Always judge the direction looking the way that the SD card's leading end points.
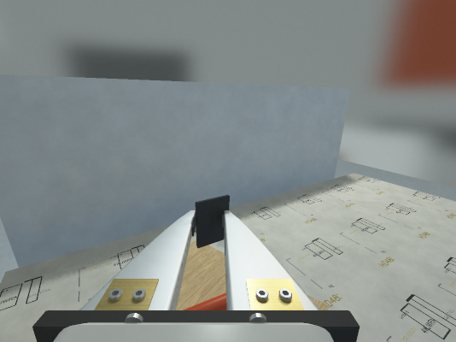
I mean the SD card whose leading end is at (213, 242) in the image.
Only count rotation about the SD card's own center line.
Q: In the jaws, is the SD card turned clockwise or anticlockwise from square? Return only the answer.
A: anticlockwise
